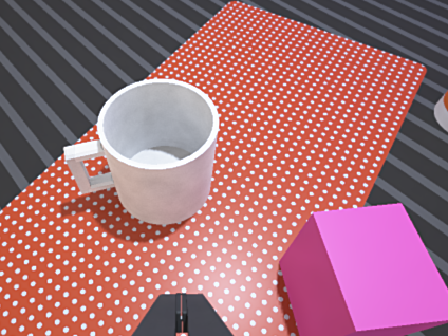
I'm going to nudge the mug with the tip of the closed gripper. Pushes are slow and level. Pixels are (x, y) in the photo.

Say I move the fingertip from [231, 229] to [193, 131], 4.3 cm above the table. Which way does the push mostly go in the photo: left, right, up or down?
up

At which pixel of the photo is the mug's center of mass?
[155, 161]

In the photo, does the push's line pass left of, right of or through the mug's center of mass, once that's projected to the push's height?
Right of it

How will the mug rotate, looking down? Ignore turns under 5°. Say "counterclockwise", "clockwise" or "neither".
counterclockwise
